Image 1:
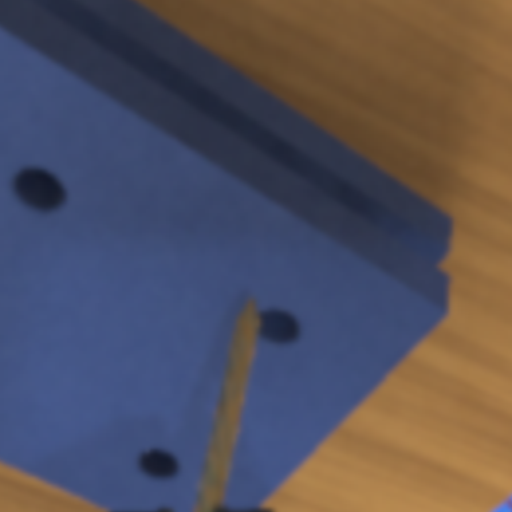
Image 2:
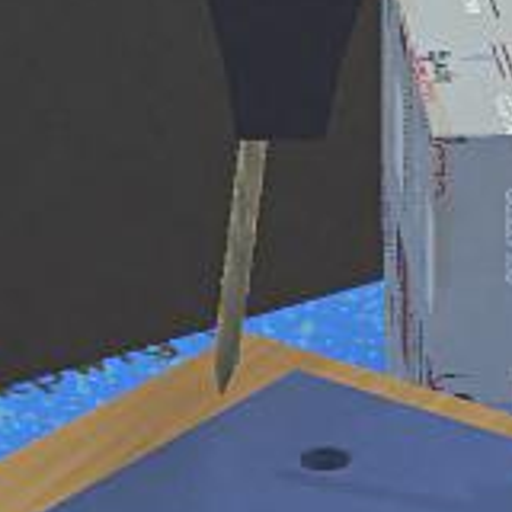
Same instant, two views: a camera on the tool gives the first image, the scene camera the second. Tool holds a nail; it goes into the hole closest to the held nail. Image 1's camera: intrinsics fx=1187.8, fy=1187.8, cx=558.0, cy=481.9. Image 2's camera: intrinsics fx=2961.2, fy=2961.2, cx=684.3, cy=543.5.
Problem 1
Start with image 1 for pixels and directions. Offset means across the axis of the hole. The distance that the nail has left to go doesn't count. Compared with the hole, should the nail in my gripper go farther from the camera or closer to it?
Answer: It should go farther from the camera.
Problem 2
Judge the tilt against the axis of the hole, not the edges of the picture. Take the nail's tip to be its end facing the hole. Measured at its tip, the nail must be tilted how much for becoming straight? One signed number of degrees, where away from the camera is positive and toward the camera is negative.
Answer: +8°
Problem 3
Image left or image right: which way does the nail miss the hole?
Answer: Image left
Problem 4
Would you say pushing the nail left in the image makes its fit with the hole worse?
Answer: Yes
